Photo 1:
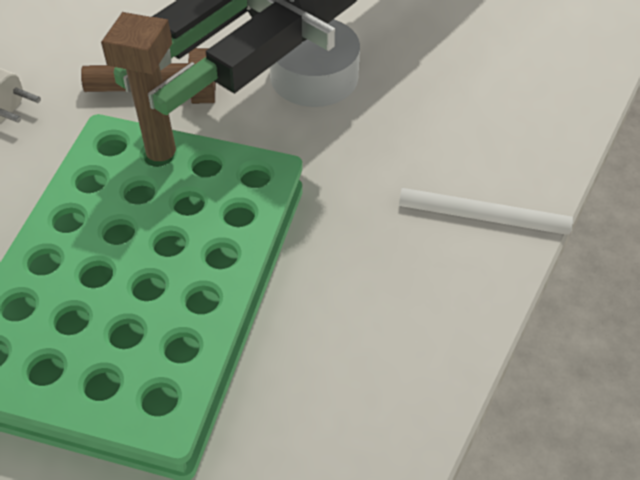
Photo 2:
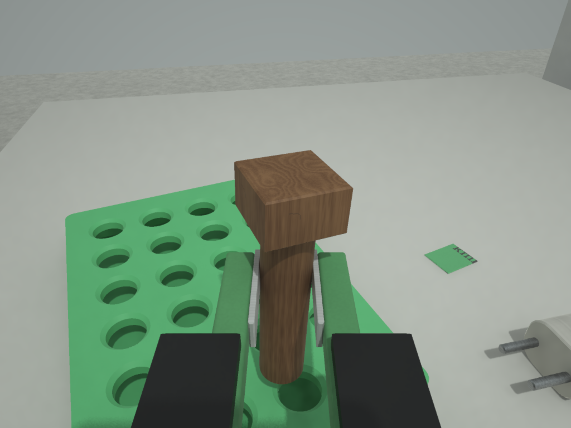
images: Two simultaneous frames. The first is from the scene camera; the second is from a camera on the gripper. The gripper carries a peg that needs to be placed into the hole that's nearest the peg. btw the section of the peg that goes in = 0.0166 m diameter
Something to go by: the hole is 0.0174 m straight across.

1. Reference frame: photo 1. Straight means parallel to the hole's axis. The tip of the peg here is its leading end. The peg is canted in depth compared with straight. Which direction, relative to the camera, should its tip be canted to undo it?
Away from the camera

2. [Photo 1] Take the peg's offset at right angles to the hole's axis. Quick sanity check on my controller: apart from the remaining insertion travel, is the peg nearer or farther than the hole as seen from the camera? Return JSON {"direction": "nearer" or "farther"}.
{"direction": "nearer"}

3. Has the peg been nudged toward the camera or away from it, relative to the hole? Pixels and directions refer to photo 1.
Toward it

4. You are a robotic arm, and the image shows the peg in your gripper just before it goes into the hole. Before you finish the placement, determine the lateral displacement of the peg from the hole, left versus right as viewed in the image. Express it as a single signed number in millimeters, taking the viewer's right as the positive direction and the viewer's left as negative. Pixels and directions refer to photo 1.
+2 mm
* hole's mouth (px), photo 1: (158, 153)
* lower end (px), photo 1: (160, 150)
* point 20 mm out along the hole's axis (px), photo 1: (153, 127)
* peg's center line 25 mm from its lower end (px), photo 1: (153, 116)
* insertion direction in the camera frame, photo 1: [-0.01, 0.61, 0.79]
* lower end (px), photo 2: (281, 364)
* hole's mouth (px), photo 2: (299, 387)
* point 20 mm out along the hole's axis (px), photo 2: (300, 353)
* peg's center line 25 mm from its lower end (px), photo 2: (283, 318)
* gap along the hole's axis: 10 mm
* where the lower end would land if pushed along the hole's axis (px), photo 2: (281, 380)
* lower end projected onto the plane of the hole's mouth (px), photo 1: (163, 162)
